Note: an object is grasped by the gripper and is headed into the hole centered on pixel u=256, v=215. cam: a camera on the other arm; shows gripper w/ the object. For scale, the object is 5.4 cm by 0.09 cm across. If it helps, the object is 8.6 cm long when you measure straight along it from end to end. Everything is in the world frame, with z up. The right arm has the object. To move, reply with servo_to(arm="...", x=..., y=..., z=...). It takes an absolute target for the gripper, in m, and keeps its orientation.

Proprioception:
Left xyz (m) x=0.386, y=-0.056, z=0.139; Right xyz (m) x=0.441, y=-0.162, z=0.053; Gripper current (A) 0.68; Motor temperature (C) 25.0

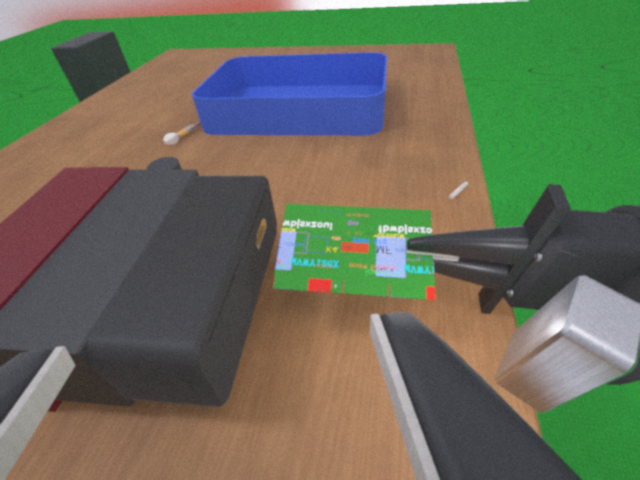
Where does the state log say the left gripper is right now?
x=0.386, y=-0.056, z=0.139
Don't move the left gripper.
servo_to(arm="left", x=0.386, y=-0.056, z=0.139)
